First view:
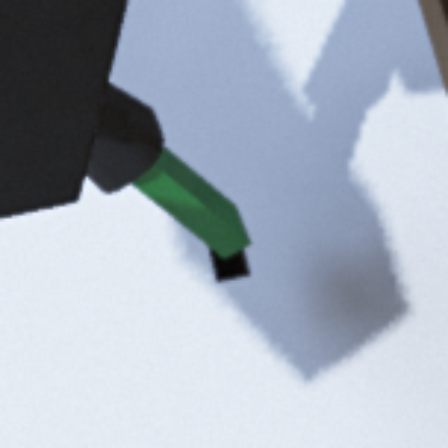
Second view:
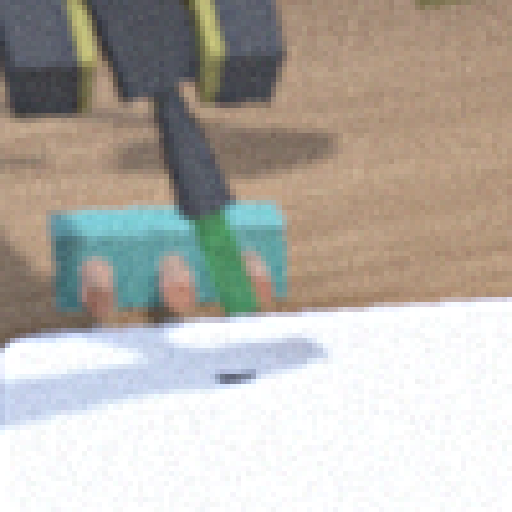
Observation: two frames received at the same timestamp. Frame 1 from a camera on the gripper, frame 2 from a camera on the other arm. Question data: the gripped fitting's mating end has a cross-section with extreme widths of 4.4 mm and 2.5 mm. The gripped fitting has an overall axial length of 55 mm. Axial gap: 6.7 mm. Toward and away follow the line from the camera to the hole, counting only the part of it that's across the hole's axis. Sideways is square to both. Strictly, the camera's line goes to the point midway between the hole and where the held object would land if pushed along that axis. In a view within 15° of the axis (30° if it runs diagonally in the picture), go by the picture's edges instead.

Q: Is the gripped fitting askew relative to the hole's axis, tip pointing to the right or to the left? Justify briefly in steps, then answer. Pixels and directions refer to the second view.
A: Tip at (245, 311)
30 mm back along its center line: (155, 67)
If it were straight, that would be at (231, 54)
The difference has a component of 77.0 px to the left
At about 9.12 px/mm, that's 77.0 / 9.12 = 8.4 mm
Its rear end leans asin(8.4 / 30) = 16° that way, so its tip points to the right
Answer: Right
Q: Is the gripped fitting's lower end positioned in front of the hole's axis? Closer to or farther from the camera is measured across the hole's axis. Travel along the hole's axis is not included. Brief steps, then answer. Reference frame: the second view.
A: The second view: tip at (245, 311), hole at (236, 378)
The first view: tip at (232, 235), hole at (227, 254)
Let g be the gap along the axis, d the offset away from the second view's camera, and s the offset to the right in the second view
s ≈ 1.5 mm
In the second view it looks 7.9 mm out along the axis: 0.93 g + 0.35 d = 7.9
In the first view it looks 0.2 mm out along the axis: 0.59 g - 0.66 d - 0.47 s = 0.2
Solving: g = 6.7 mm, d = 4.7 mm
Answer: No
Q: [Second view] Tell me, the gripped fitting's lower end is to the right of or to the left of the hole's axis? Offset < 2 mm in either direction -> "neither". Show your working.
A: Tip at (245, 311), hole at (236, 378)
Gap along the axis ≈ 6.7 mm
Pushed straight in, it lands at (248, 364)
Its miss has a component of 12.2 px to the right
Scale that way ≈ 8.39 px/mm
Offset = 12.2 / 8.39 = 1.5 mm
Answer: neither
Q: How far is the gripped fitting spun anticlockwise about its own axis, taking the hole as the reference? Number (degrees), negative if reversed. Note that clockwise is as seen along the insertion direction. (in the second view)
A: 14
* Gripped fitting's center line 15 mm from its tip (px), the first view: (111, 137)
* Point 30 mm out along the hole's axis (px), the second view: (222, 124)
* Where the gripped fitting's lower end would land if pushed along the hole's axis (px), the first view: (279, 254)
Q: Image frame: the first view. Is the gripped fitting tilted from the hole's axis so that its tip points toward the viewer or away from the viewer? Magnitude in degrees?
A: Toward, 10 degrees
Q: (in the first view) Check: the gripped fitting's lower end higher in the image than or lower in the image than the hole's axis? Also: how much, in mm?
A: Higher, 1.5 mm
